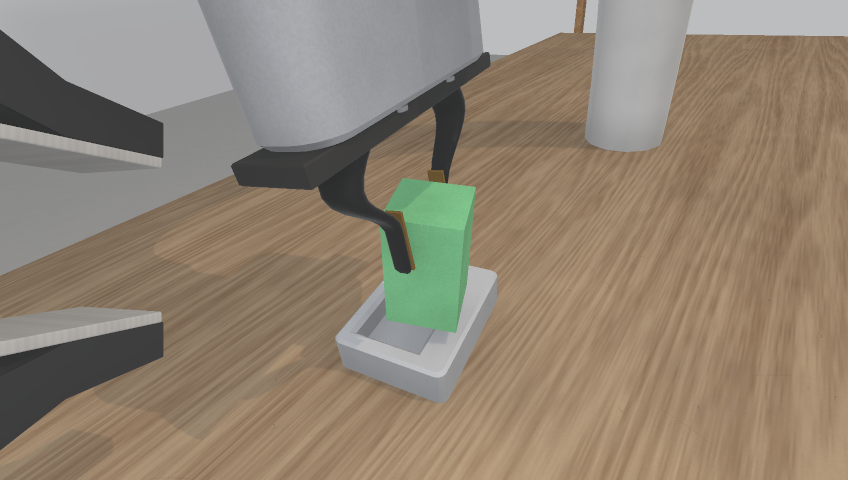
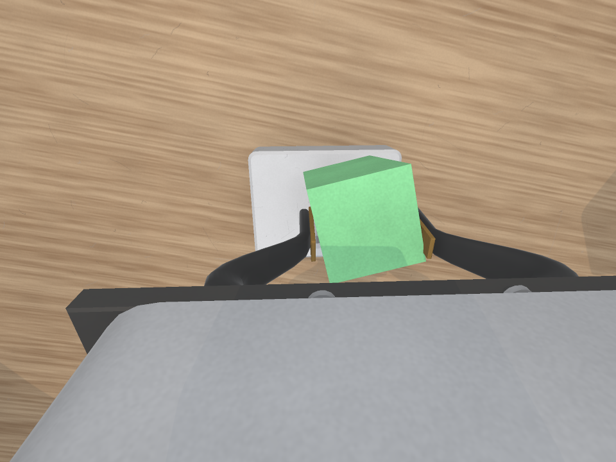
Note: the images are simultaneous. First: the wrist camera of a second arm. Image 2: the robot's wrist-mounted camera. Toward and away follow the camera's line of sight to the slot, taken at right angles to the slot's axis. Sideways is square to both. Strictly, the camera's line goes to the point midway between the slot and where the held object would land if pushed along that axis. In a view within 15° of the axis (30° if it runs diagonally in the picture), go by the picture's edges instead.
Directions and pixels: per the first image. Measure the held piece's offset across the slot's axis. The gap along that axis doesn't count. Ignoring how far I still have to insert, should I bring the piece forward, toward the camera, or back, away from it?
I should bring it back.
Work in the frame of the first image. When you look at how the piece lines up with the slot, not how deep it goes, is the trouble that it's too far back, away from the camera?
No
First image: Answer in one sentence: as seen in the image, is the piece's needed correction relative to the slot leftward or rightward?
Its needed correction is leftward.
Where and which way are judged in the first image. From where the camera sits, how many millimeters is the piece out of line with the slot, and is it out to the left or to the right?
13 mm, to the right
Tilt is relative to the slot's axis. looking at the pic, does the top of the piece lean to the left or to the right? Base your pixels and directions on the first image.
right
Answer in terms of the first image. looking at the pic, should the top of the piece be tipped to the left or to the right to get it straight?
left
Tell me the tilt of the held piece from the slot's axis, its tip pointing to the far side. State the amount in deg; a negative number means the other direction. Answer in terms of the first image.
3.6
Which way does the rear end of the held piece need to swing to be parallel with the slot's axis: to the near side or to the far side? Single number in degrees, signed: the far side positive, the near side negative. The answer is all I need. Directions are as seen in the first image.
3.6
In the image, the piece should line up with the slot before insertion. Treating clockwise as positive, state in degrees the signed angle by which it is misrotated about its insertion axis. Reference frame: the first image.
-12.9°
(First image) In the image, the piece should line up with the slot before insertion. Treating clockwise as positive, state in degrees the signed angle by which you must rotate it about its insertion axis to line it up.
+12.9°
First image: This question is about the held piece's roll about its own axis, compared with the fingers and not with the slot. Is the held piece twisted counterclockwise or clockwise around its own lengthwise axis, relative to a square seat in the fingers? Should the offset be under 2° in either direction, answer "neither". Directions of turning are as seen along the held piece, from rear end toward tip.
Counterclockwise
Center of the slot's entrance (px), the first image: x=402, y=315
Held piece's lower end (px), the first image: x=428, y=301
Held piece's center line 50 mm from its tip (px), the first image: x=430, y=208
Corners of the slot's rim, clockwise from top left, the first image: x=390, y=286, x=447, y=302, x=417, y=350, x=355, y=329
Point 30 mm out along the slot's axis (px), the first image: x=394, y=265
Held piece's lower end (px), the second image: x=343, y=196
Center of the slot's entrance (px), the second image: x=348, y=215
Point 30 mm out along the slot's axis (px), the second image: x=359, y=239
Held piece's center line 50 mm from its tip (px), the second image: x=366, y=224
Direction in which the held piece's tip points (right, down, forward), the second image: [-0.04, -0.26, 0.96]
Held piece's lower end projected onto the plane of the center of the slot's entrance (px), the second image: x=340, y=191
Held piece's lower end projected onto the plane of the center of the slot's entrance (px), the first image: x=430, y=316
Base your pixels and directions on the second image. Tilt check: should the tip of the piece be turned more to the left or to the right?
right
